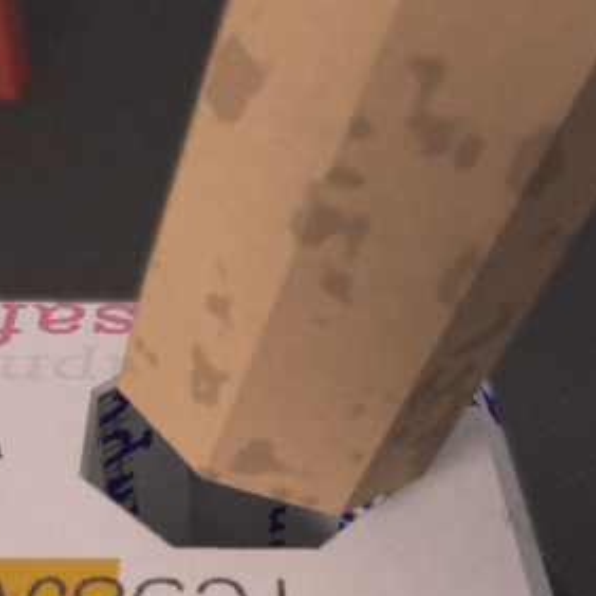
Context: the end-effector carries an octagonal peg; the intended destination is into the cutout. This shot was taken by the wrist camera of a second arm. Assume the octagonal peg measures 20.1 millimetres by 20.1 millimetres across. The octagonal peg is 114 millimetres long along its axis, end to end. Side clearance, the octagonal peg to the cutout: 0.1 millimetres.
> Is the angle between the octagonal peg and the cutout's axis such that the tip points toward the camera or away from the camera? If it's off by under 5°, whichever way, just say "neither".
neither

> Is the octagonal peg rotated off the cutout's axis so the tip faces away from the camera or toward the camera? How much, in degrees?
toward, 1°

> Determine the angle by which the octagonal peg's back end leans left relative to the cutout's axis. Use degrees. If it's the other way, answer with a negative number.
-17

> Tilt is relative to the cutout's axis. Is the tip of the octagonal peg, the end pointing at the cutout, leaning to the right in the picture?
No
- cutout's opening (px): (244, 431)
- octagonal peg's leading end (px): (276, 392)
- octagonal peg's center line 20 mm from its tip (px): (407, 98)
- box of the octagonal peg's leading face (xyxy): [119, 294, 422, 510]
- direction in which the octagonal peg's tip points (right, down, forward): [-0.30, 0.68, 0.67]
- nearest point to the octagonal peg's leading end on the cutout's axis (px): (245, 394)
